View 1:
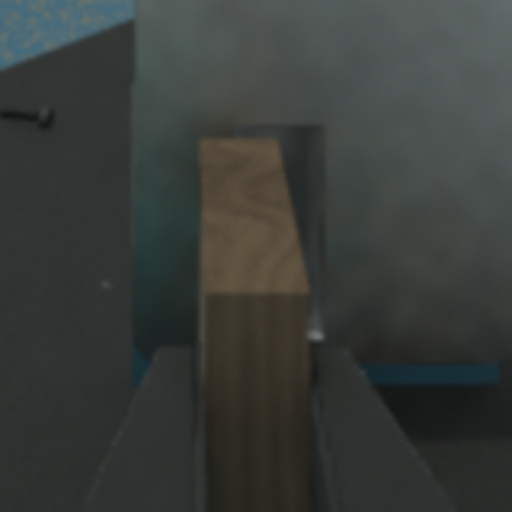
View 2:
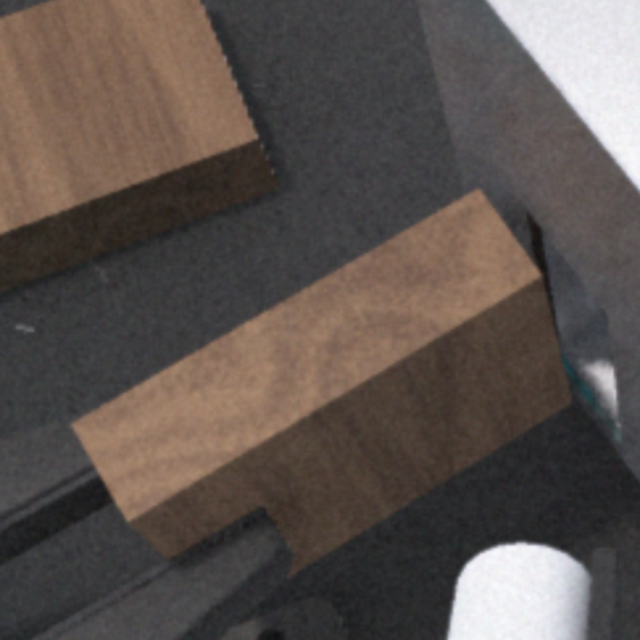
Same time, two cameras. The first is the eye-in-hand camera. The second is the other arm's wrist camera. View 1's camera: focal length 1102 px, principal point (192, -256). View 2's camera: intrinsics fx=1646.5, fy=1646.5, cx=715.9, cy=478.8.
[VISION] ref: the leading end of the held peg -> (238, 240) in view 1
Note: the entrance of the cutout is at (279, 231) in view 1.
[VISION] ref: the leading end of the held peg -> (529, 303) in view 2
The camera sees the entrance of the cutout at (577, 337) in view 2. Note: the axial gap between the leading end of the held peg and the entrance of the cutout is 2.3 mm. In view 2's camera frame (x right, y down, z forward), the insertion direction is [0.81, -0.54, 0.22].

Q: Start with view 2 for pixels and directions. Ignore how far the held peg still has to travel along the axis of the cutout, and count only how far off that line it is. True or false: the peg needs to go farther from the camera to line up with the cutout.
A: False
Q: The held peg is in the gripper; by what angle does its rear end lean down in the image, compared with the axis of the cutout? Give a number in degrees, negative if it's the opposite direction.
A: -1
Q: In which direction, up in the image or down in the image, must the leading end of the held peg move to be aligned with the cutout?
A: Down
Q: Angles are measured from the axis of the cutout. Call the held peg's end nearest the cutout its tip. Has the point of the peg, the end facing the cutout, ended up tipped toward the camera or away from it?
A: Toward the camera
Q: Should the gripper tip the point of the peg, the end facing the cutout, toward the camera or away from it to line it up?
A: Away from it
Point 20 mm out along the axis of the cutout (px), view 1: (292, 285)
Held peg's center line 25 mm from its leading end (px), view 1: (245, 314)
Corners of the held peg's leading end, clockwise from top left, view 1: (199, 139), (277, 139), (276, 340), (199, 340)
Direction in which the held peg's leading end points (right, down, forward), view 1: [0.00, -0.02, 1.00]
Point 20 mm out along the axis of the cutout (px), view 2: (442, 421)
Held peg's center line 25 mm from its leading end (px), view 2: (358, 405)
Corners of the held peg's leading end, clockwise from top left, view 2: (479, 188), (541, 275), (572, 402), (518, 326)
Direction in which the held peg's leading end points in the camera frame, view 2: [0.83, -0.53, 0.19]
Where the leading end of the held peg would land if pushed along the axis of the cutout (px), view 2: (543, 294)
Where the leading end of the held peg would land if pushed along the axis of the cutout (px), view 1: (237, 234)
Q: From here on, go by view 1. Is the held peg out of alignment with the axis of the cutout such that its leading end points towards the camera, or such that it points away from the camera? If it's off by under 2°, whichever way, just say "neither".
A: neither
